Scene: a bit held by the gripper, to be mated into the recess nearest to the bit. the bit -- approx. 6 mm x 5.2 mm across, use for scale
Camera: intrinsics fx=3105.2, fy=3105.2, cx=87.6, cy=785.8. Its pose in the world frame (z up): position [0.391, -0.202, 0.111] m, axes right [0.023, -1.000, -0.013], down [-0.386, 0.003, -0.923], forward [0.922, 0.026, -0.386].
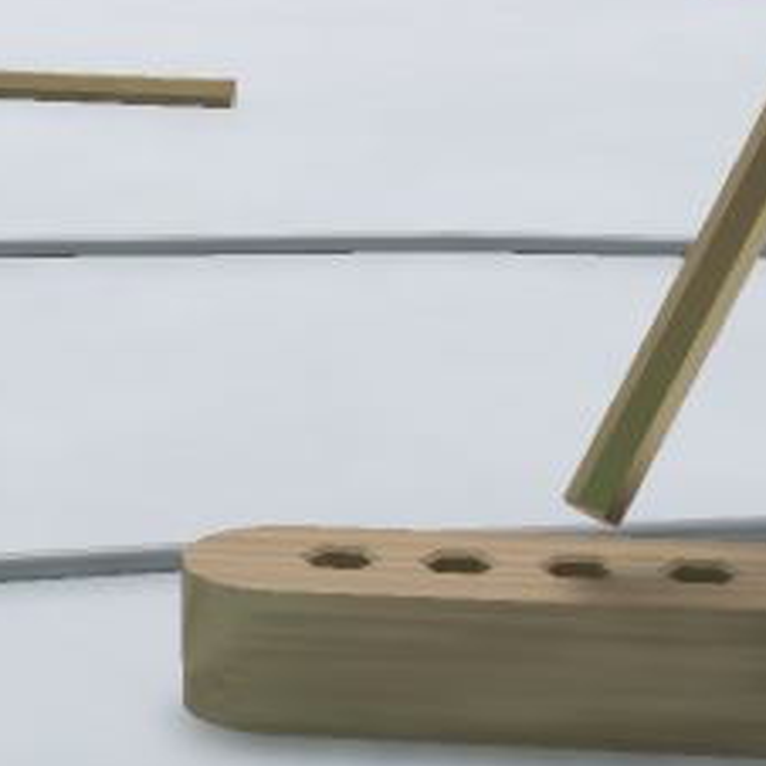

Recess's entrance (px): (579, 566)
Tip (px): (589, 514)
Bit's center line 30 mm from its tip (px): (737, 228)
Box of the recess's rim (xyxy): [545, 555, 613, 576]
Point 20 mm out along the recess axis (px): (589, 363)

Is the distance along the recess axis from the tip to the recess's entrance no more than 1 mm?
No
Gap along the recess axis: 6 mm
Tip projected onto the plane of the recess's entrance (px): (586, 576)
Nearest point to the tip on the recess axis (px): (582, 504)
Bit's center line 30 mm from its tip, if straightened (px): (606, 198)

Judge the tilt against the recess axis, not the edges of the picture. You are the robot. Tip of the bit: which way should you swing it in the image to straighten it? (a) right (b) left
a

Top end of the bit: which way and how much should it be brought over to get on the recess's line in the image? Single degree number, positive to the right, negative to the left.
-24°

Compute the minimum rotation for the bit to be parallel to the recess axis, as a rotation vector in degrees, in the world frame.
[-28, -18, 0]

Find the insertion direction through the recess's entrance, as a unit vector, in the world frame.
[0.00, 0.00, -1.00]

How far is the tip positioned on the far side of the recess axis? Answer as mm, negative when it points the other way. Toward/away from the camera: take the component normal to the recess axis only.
-3

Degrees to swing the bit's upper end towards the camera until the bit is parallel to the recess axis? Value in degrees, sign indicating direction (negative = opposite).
+23

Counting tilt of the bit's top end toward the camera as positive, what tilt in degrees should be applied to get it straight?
23°

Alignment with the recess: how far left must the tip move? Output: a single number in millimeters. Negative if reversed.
+1

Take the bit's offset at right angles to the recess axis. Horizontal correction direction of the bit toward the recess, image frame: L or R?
L

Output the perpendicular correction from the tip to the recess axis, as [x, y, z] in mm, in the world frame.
[3.1, 0.3, 0.0]

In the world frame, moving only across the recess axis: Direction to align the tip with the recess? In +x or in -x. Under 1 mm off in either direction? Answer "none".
+x
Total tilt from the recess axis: 33°
